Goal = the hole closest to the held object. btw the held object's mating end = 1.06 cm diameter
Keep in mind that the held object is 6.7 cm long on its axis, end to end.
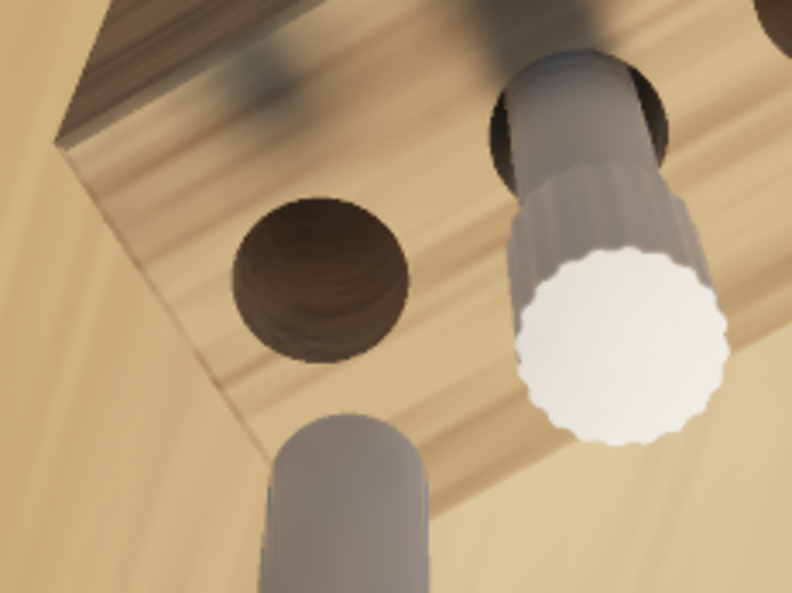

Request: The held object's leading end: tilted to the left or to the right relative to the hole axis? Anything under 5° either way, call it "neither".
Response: neither

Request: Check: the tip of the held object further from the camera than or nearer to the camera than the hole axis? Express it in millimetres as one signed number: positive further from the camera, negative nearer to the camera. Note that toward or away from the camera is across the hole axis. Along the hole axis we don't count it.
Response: 1.6

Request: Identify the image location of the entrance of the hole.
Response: (320, 281)

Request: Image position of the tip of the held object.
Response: (348, 479)

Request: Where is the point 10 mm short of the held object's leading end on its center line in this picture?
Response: (345, 557)

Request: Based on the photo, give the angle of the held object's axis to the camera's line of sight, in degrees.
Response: 28.1°

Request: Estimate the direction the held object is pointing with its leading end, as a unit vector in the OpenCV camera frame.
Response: [0.00, -0.20, 0.98]

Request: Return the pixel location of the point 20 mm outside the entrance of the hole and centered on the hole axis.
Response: (310, 397)

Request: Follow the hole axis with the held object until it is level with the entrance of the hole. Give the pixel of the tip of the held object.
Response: (356, 302)
